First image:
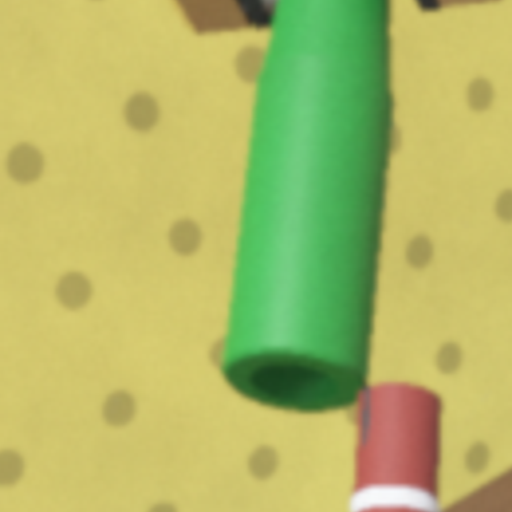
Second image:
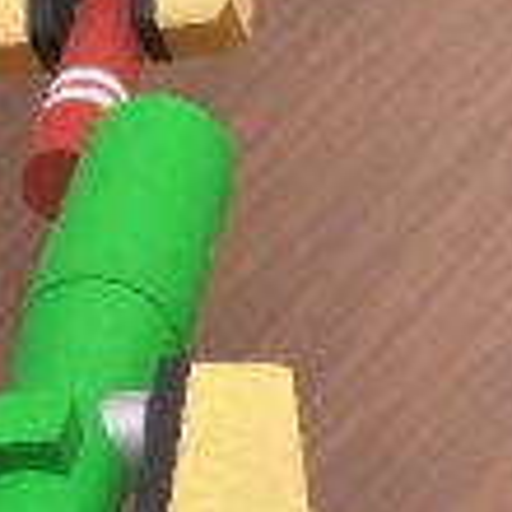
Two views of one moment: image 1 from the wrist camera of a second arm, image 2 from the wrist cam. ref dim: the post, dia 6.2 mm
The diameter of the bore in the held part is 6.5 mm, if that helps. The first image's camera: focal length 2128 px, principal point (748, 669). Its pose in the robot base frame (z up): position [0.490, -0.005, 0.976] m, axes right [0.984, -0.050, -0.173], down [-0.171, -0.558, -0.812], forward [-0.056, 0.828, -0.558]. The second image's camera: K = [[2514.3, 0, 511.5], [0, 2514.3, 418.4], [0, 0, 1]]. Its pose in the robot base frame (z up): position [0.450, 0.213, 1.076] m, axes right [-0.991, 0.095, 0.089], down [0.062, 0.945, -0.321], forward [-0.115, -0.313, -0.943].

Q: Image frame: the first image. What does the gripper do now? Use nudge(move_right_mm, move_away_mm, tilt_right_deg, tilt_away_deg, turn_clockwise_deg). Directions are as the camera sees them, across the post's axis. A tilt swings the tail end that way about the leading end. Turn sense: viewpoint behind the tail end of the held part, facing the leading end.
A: nudge(7.7, 0.4, -2, 0, 0)
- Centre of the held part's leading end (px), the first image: (294, 383)
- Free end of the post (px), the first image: (400, 400)
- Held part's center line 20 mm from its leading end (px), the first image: (320, 146)
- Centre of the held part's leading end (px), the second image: (161, 159)
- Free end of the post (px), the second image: (63, 187)
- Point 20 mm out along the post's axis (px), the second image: (16, 337)
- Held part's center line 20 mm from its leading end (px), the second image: (112, 310)
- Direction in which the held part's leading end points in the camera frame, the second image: [0.05, -0.57, 0.82]
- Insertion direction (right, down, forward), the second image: [0.00, -0.56, 0.83]
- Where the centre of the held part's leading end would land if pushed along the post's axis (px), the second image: (162, 155)
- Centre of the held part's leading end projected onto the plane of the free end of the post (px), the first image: (294, 390)
